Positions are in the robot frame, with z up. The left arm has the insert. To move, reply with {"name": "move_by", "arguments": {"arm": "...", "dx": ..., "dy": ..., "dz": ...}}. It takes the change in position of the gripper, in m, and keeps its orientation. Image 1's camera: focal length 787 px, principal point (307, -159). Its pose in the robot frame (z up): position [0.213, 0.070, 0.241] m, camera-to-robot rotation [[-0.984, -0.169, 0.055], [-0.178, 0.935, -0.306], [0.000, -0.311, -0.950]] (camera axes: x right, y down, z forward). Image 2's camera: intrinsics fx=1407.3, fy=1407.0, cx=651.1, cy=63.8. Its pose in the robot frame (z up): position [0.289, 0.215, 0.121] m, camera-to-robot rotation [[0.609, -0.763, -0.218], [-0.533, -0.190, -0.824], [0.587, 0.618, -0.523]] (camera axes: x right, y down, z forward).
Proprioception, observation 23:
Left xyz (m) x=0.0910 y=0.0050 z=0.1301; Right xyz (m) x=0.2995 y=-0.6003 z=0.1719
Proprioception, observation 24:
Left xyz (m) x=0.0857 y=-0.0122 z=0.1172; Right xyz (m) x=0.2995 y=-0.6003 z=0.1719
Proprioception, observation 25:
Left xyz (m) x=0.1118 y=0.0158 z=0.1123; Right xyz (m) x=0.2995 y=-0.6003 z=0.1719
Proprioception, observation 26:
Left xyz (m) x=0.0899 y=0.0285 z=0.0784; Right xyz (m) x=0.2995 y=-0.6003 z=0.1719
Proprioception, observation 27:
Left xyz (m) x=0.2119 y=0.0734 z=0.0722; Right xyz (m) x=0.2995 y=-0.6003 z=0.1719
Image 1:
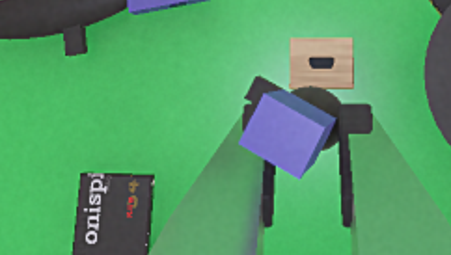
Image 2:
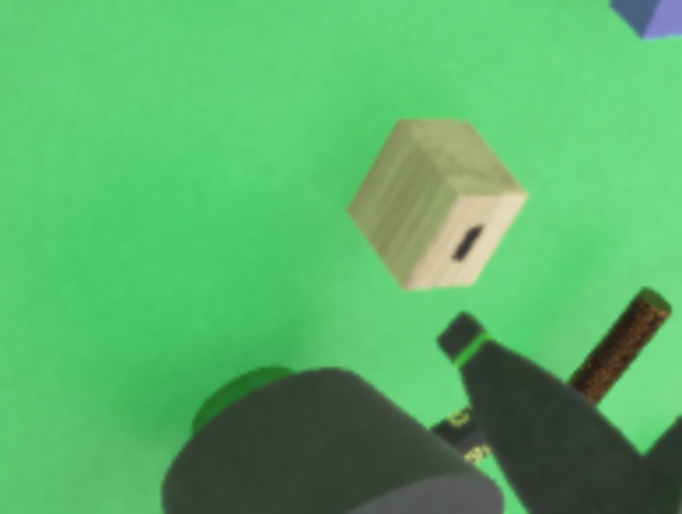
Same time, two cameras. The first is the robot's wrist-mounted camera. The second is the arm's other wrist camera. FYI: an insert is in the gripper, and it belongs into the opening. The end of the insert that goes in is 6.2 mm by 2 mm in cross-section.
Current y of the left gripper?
0.0734 m

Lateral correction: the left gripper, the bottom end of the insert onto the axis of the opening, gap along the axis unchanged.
{"name": "move_by", "arguments": {"arm": "left", "dx": 0.0031, "dy": -0.0118, "dz": 0.0000}}

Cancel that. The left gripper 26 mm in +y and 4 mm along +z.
{"name": "move_by", "arguments": {"arm": "left", "dx": 0.0000, "dy": 0.0260, "dz": 0.0040}}
